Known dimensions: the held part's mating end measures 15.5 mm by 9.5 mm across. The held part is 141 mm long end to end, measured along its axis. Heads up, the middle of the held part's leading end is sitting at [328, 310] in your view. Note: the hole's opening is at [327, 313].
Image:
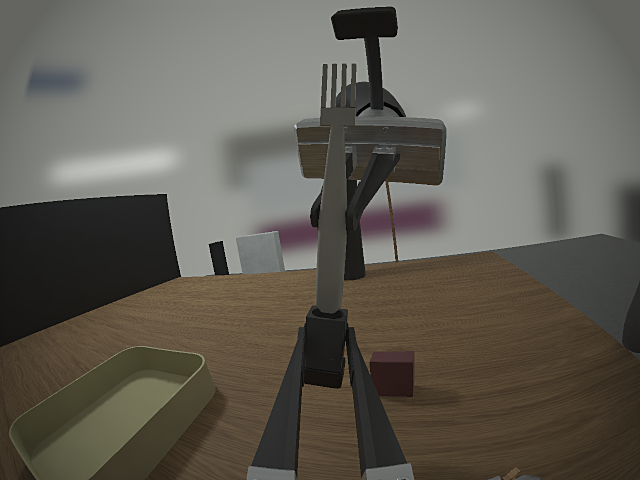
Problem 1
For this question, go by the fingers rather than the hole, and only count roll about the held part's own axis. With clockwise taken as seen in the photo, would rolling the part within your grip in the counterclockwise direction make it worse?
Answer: Yes
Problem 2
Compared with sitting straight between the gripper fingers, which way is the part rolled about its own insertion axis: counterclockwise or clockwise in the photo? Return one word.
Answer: counterclockwise
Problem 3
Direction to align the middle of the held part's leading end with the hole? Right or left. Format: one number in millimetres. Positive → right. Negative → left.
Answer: 0.0
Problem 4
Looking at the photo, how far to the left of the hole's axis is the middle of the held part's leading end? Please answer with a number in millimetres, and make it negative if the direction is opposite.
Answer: 0.0
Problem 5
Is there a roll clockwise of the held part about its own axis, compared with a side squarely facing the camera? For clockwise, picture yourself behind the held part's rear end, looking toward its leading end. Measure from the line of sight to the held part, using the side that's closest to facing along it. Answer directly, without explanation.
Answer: yes
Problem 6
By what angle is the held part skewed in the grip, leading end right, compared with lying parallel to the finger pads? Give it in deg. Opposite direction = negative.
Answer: 0
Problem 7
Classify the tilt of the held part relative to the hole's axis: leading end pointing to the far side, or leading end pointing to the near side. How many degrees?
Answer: 0°
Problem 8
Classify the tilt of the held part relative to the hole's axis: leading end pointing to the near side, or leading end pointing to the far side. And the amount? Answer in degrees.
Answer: 0°
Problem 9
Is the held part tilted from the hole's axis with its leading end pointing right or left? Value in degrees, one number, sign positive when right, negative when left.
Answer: 0
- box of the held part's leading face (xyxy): [320, 308, 335, 313]
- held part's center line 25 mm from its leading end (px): [330, 269]
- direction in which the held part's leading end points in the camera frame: [-0.04, 0.98, 0.18]
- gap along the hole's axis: 1.6 mm
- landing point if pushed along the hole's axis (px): [327, 313]
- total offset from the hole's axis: 0.3 mm
